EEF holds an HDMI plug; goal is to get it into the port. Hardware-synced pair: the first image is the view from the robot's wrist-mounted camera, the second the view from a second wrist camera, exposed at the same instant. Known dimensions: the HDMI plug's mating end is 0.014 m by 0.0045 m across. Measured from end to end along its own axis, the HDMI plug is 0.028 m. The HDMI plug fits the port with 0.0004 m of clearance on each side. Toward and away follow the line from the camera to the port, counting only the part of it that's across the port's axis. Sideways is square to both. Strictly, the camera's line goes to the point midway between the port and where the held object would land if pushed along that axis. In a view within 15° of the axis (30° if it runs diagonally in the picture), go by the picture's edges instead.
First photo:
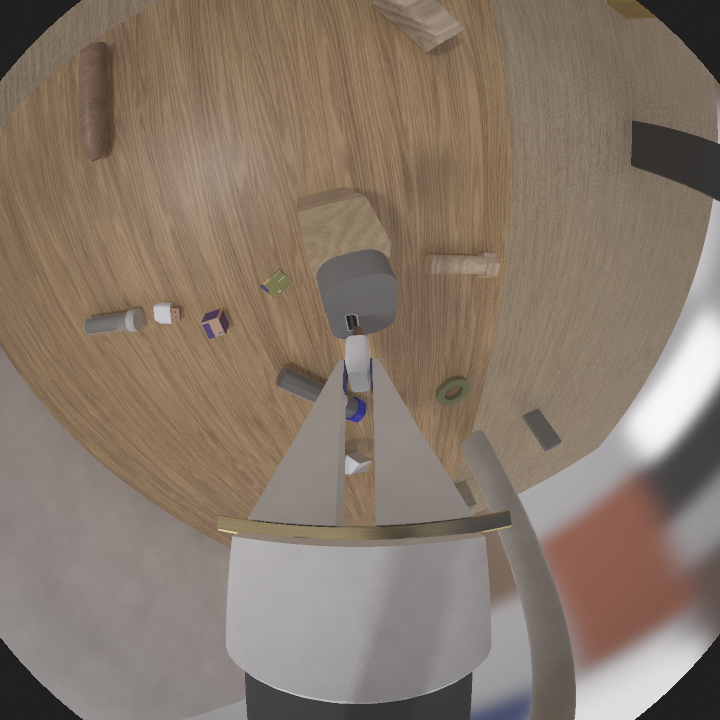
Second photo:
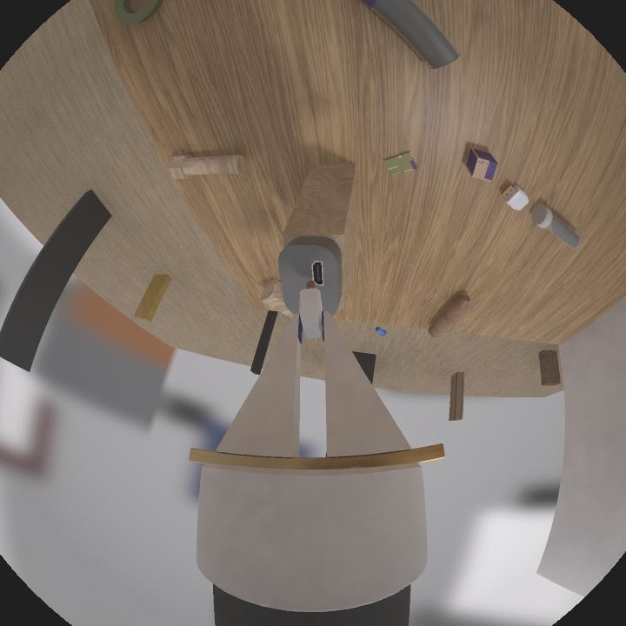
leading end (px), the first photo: (359, 335)
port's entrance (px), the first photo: (352, 322)
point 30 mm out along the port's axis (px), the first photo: (367, 373)
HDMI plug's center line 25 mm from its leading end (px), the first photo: (359, 376)
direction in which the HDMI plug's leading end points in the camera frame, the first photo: [0.00, -0.78, 0.63]
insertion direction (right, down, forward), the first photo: [-0.26, -0.88, 0.40]
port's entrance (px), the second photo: (317, 273)
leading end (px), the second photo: (311, 289)
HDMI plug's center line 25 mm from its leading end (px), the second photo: (311, 324)
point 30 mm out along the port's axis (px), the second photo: (303, 300)
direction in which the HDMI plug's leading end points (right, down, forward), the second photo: [0.00, -0.78, 0.63]
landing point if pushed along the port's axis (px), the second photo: (316, 279)
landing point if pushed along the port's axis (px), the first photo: (353, 317)
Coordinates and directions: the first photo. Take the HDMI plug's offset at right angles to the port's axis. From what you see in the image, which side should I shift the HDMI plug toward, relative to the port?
The left
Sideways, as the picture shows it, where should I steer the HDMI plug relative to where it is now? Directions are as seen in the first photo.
Further left
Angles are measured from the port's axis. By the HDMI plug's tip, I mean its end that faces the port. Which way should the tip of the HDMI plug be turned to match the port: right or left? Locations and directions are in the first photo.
Left
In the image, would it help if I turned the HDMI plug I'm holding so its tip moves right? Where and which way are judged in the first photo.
No
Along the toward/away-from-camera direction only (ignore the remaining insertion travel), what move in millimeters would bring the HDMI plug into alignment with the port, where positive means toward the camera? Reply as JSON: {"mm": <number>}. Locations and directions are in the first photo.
{"mm": -4.3}
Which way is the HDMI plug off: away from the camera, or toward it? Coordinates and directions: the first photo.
toward
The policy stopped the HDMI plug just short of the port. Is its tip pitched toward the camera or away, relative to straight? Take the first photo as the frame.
Its tip is pitched away from the camera.
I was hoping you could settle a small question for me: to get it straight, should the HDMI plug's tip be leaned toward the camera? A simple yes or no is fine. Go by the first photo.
Yes
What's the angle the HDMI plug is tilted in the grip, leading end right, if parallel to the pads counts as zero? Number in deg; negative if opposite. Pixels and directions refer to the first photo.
0
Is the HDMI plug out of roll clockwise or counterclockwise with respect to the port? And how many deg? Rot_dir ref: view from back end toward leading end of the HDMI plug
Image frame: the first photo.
counterclockwise, 1°
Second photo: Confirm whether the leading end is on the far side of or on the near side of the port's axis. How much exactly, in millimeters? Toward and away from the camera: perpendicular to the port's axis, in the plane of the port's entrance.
far side, 4.4 mm
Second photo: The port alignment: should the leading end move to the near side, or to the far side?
near side
